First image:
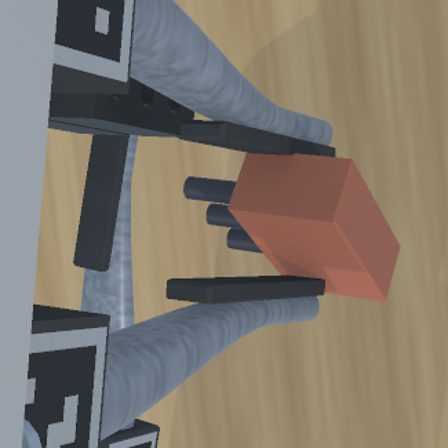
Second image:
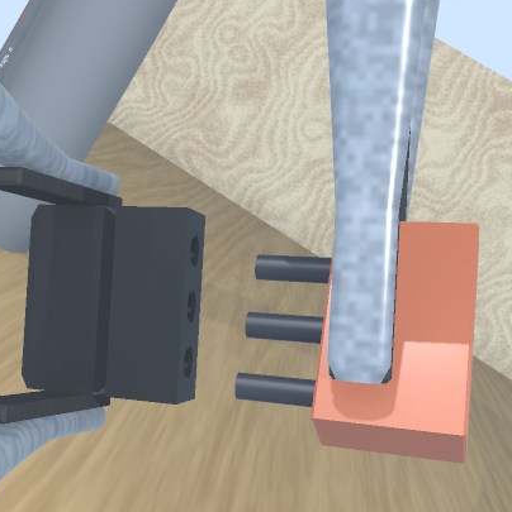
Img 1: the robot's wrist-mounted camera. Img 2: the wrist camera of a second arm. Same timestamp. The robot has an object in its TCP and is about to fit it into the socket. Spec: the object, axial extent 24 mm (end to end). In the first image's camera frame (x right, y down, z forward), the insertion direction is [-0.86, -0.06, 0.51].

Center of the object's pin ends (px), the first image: (211, 214)
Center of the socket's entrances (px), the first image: (149, 91)
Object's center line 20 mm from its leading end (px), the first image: (340, 230)
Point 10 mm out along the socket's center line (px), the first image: (208, 92)
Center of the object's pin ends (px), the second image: (248, 324)
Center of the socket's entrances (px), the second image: (191, 306)
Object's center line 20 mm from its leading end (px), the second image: (429, 338)
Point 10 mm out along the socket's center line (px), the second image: (263, 311)
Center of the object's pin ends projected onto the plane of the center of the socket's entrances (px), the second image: (159, 318)
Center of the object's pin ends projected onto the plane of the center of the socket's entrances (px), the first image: (146, 208)
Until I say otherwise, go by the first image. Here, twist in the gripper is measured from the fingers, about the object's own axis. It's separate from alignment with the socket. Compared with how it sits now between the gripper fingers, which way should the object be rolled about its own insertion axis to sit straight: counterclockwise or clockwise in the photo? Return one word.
counterclockwise
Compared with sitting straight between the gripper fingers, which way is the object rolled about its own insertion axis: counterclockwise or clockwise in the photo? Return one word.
clockwise
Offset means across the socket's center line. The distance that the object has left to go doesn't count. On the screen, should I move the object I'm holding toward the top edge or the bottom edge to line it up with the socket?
top
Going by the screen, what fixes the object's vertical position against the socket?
Bring it higher
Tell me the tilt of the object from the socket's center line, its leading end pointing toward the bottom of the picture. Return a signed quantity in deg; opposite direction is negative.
-2
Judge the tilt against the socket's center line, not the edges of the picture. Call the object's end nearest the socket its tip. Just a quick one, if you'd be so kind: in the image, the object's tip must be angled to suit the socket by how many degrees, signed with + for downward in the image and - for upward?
+2°
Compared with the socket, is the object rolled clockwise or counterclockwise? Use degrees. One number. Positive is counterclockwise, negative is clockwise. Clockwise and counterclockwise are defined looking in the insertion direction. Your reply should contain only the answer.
-25
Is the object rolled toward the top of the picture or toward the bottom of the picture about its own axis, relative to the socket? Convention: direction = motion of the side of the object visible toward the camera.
Up
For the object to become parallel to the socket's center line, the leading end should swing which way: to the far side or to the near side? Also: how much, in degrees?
0°
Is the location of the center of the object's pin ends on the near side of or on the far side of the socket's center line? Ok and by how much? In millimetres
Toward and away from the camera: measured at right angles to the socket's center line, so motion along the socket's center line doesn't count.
Far side, 0.7 mm
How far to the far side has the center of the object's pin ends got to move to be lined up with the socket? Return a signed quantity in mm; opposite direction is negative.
-0.7
